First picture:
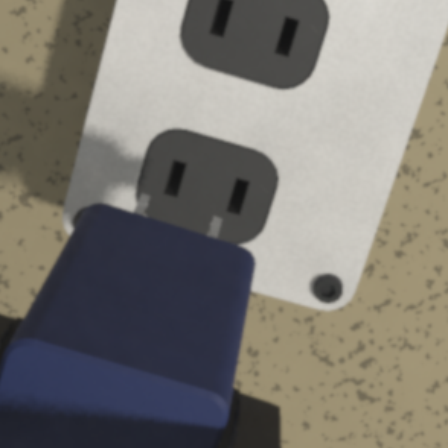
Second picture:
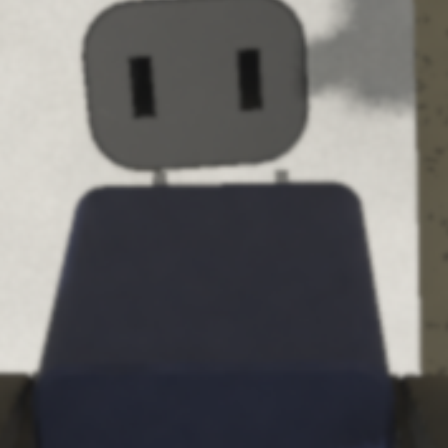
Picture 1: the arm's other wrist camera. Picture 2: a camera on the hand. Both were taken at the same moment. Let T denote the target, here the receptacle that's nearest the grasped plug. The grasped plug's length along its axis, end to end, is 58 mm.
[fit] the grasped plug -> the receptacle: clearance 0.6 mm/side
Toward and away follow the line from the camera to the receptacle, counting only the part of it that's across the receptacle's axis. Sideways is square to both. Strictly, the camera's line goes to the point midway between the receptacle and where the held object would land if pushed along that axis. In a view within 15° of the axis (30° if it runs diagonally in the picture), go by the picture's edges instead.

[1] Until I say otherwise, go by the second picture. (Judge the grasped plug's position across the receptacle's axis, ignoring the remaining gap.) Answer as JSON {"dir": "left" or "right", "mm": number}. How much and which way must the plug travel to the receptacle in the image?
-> {"dir": "left", "mm": 2.9}

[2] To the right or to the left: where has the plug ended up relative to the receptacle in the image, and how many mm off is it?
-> To the right, 2.9 mm

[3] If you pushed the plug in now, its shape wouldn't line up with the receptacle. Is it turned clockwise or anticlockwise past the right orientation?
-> It's turned clockwise past it.

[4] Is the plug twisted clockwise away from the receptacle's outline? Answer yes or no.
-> Yes

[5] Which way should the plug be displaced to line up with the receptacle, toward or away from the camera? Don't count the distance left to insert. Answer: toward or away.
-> toward

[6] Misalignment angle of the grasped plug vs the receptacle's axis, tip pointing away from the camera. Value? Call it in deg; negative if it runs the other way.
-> 0
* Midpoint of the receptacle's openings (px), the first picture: (206, 187)
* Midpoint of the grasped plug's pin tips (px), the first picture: (177, 221)
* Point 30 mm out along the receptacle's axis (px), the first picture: (181, 257)
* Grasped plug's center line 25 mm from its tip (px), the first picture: (151, 292)
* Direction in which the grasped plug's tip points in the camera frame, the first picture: [-0.03, -0.30, 0.95]
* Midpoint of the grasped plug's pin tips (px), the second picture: (221, 197)
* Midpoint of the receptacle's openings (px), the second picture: (195, 83)
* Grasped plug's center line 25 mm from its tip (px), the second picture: (218, 292)
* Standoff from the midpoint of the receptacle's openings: 26.5 mm
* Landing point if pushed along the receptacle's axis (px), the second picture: (220, 119)
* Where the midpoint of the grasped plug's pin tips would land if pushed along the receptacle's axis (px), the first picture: (200, 163)

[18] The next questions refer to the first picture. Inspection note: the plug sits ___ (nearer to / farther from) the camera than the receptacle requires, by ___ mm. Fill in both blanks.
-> Nearer to, 4.4 mm

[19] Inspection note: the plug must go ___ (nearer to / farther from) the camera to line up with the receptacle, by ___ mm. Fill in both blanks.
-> Farther from, 4.4 mm
